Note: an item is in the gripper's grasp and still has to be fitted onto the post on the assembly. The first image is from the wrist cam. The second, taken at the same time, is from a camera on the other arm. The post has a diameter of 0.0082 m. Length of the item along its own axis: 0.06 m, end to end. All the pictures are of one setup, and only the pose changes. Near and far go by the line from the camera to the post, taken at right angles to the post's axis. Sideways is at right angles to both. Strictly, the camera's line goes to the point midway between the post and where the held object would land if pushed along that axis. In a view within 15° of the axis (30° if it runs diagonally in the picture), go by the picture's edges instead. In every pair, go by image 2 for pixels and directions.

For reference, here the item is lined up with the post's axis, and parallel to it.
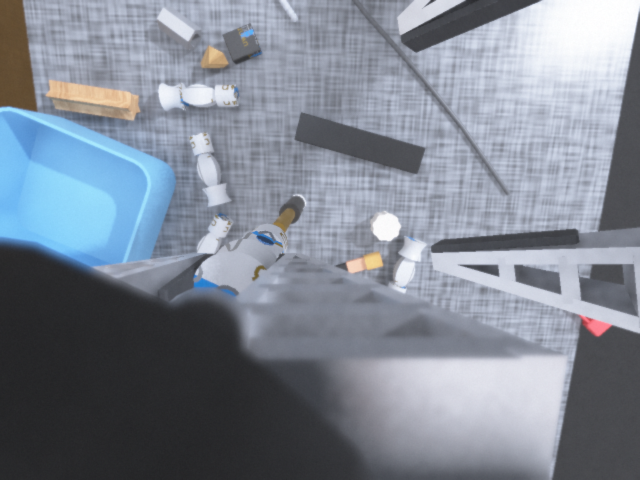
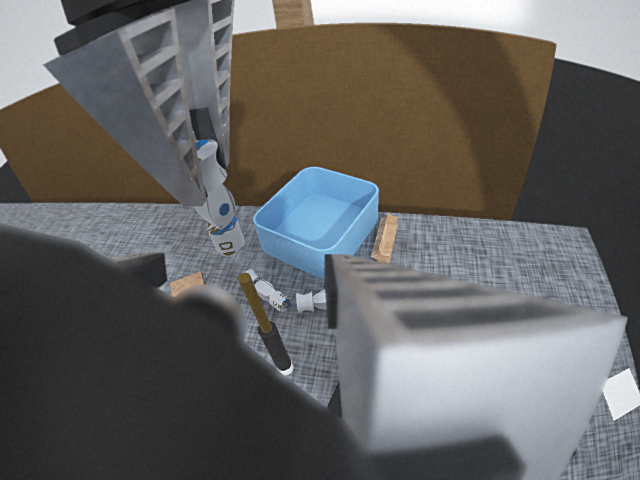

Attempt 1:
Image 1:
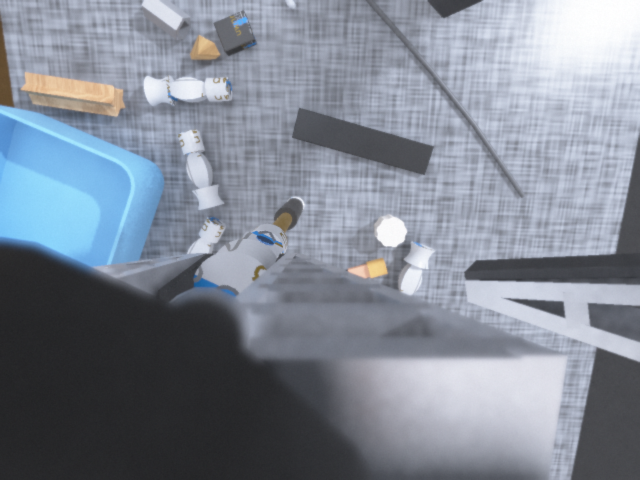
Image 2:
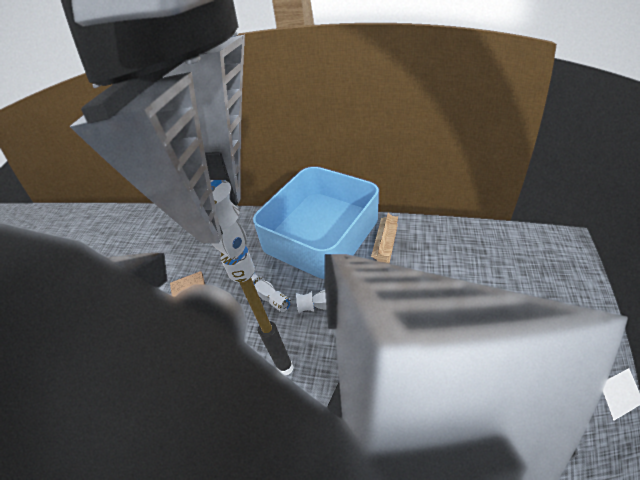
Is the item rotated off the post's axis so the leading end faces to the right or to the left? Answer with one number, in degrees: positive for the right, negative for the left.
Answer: 0
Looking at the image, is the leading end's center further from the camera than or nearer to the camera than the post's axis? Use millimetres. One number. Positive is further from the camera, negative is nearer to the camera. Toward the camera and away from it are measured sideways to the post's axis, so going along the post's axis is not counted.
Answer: -0.1
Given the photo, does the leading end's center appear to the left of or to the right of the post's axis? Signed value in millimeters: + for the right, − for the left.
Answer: 0.0
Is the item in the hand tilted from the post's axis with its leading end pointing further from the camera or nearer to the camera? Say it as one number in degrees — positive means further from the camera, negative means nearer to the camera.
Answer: 0
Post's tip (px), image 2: (244, 277)

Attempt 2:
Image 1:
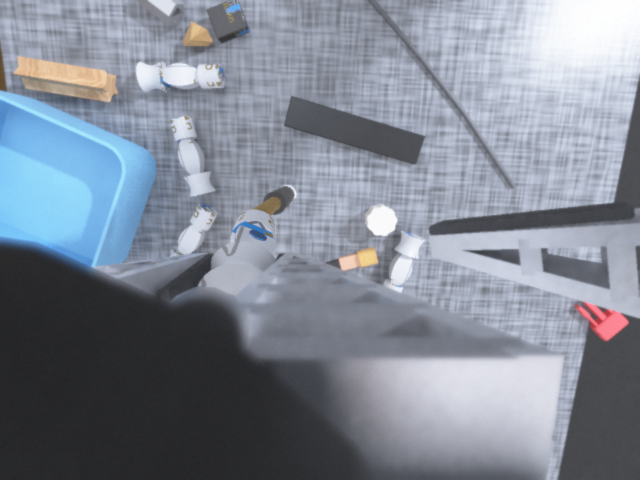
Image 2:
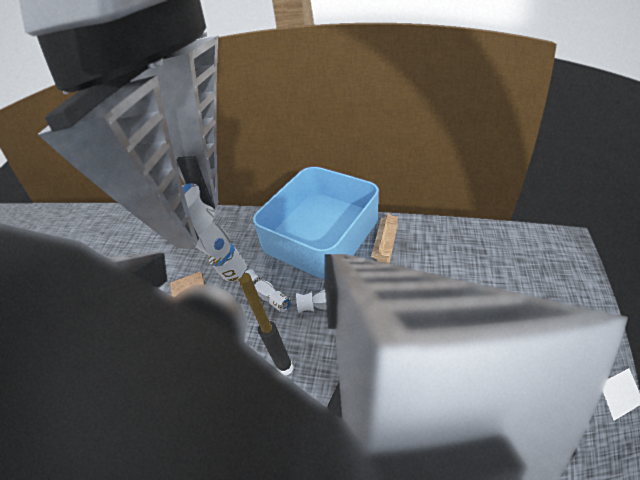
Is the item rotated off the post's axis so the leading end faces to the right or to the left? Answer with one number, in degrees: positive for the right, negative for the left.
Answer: 10
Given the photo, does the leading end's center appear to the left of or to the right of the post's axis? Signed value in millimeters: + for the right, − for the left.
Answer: -3.6
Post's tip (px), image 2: (244, 277)

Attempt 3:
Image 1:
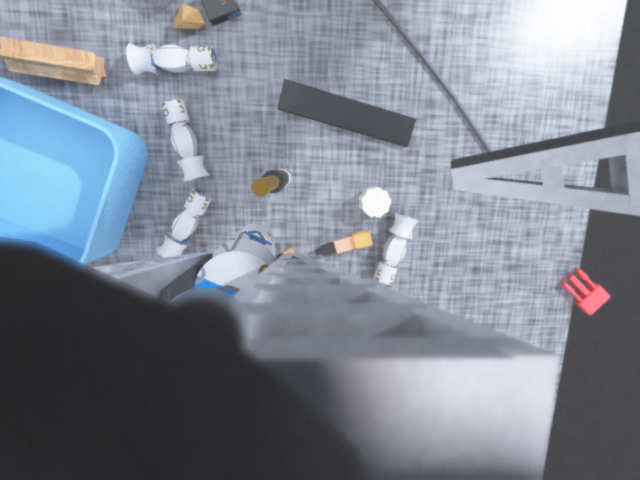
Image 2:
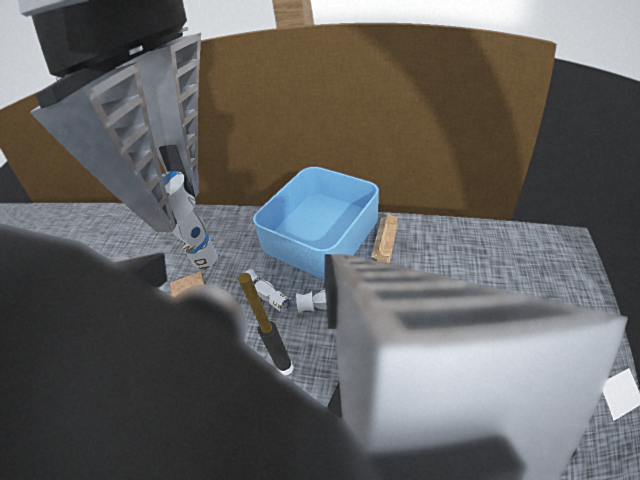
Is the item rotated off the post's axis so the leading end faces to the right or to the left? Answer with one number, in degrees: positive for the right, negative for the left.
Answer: 2
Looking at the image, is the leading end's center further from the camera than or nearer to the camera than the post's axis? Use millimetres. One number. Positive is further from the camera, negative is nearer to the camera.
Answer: 15.4
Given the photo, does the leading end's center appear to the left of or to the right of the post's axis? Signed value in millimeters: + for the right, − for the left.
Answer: -16.7
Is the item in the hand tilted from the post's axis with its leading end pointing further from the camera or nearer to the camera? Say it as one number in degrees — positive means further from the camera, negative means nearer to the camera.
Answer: 3
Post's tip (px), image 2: (244, 277)

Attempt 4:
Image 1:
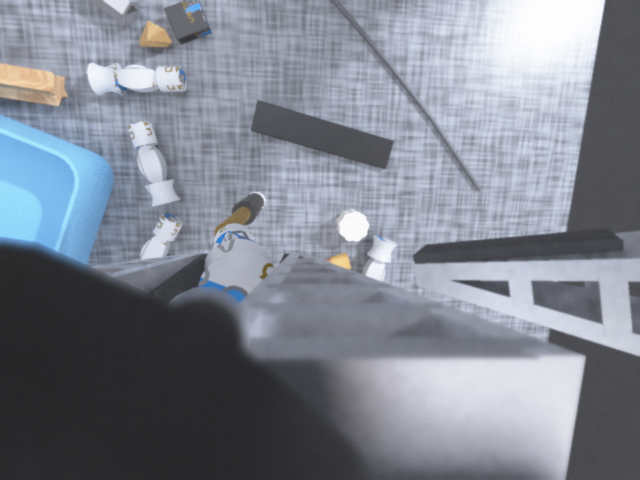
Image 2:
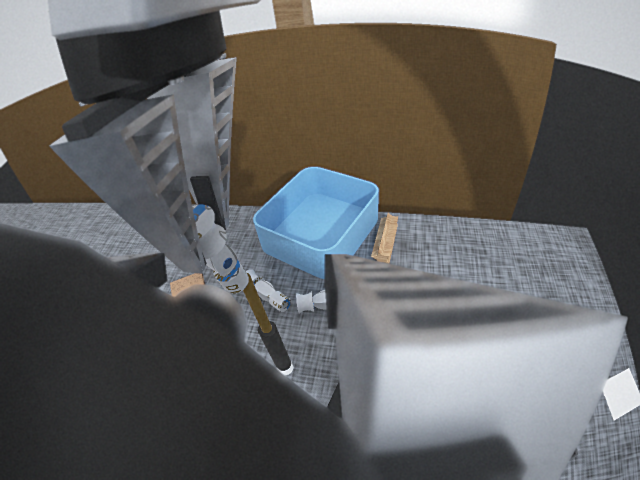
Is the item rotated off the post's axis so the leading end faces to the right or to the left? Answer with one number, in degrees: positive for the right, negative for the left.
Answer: 6
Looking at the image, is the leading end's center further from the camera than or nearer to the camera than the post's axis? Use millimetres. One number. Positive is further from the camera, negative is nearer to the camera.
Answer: -1.3
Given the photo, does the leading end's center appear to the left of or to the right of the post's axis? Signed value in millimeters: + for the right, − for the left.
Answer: -5.6
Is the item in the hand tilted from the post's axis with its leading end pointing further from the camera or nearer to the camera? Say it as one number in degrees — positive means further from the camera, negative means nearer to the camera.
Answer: 8
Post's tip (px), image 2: (244, 277)
